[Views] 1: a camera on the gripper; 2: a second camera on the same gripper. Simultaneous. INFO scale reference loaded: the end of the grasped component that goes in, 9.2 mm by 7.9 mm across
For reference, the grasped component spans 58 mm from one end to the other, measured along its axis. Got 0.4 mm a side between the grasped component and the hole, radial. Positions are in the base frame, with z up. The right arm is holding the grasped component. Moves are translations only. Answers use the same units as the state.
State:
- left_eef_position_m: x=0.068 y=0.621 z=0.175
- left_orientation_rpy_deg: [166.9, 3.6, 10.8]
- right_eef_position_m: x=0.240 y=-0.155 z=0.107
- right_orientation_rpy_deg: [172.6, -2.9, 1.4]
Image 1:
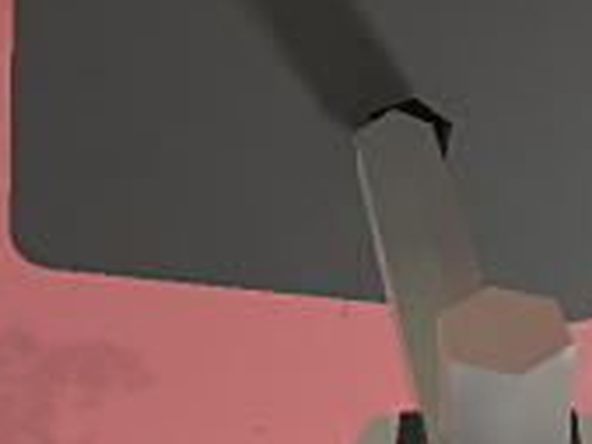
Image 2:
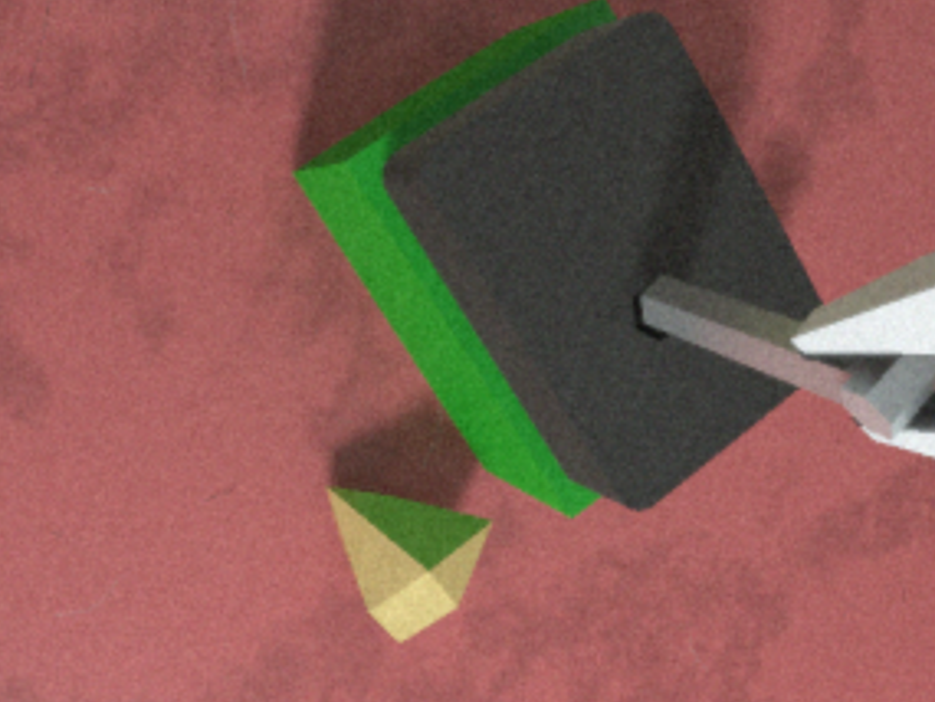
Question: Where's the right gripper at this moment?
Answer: x=0.240 y=-0.155 z=0.107
